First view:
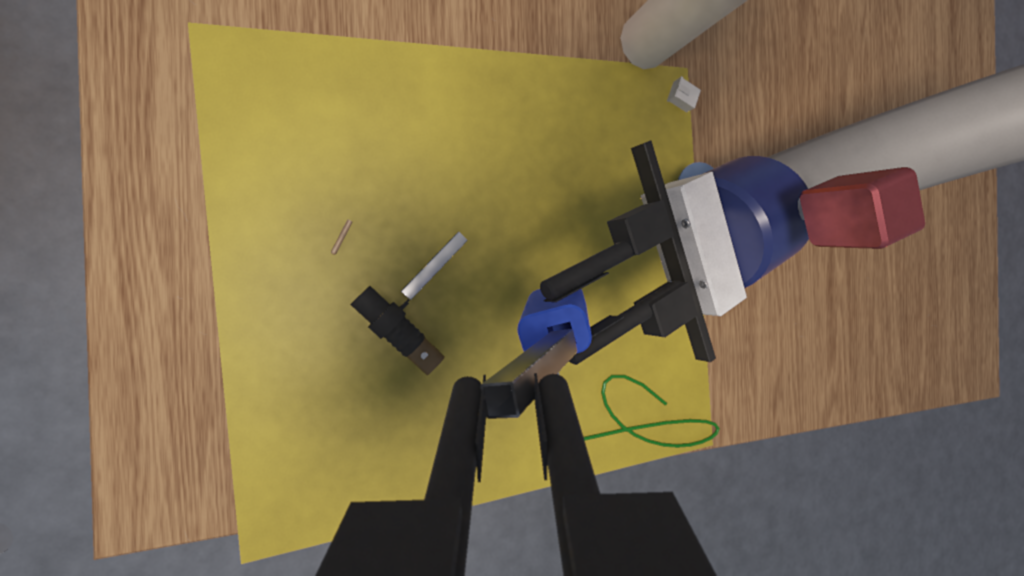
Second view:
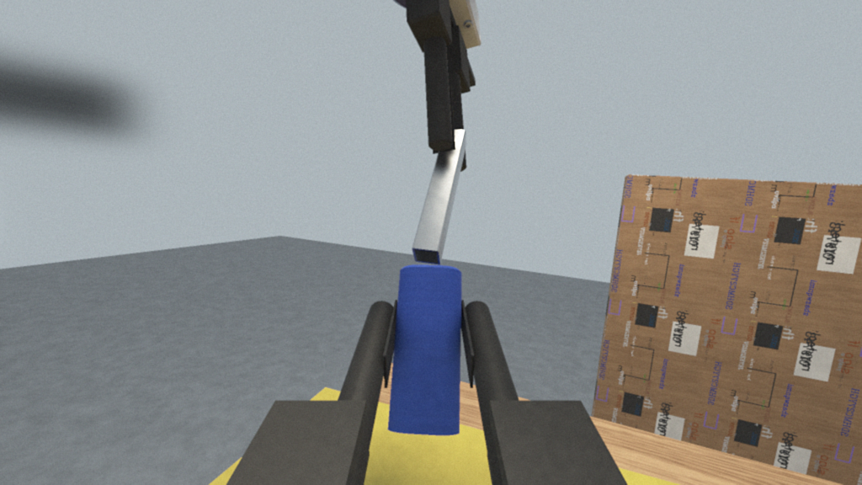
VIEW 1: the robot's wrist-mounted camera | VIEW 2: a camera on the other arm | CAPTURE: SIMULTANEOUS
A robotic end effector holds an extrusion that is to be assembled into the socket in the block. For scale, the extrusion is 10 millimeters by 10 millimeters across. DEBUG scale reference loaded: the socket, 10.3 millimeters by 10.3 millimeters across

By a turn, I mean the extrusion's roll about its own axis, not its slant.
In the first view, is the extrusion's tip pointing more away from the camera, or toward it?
Away

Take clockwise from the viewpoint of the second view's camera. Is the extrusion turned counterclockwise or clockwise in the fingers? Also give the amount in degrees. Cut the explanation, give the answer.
Clockwise, 11 degrees

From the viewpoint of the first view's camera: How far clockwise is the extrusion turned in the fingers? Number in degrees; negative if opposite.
-11
